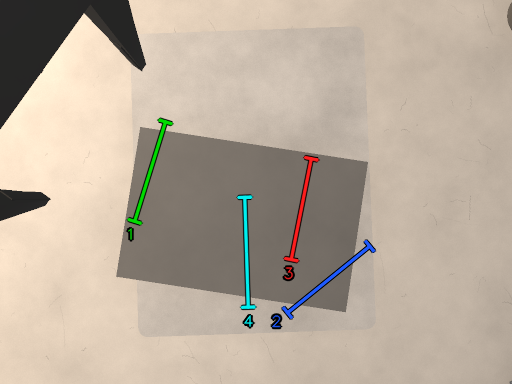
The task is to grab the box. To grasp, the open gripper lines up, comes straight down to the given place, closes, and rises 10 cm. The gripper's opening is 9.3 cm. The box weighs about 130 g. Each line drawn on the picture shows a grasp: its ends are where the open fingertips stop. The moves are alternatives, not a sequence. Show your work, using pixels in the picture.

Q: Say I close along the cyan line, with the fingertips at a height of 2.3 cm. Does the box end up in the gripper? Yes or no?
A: Open fingertips: (244, 197) and (248, 307)
Way in: clear.
Between the pads: nothing. They close 0.2 cm short of it.
Answer: No

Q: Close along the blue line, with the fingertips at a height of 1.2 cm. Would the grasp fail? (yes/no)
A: Open fingertips: (287, 312) and (369, 246)
Way in: clear.
The fingers overlap it by 0.9 cm from their tips.
They meet a corner or a slope.
That's too steep for friction to hold.
Answer: yes
